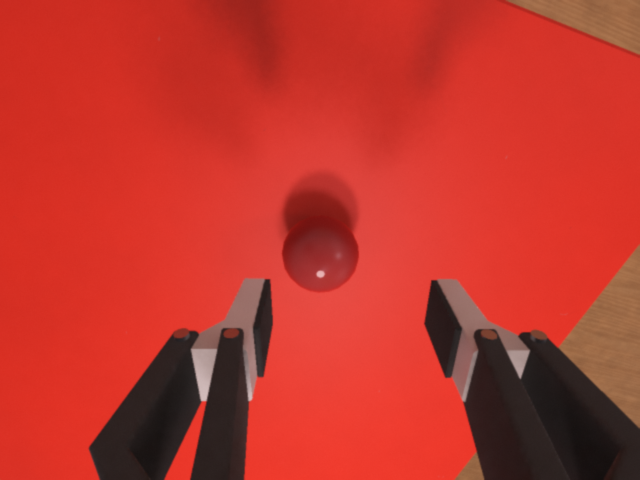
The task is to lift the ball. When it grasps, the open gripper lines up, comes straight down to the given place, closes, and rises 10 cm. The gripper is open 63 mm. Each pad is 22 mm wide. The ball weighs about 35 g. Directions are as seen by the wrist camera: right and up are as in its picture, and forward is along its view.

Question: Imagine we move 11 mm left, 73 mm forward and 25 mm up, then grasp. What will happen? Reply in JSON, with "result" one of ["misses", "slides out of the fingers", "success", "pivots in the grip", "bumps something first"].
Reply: {"result": "success"}

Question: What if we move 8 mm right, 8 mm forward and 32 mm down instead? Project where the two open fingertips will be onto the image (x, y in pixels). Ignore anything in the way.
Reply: (293, 372) and (440, 373)

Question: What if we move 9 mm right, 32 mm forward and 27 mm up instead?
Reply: (298, 236) and (426, 237)

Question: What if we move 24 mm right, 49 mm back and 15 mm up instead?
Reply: (338, 277) and (568, 279)

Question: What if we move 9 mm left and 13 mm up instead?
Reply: (249, 268) and (405, 269)

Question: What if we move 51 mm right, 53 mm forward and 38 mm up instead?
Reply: (378, 215) and (492, 216)

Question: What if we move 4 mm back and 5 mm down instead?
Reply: (270, 316) and (429, 317)

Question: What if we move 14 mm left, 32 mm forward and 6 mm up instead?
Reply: (251, 278) and (379, 279)

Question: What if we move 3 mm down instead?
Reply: (271, 308) and (427, 308)
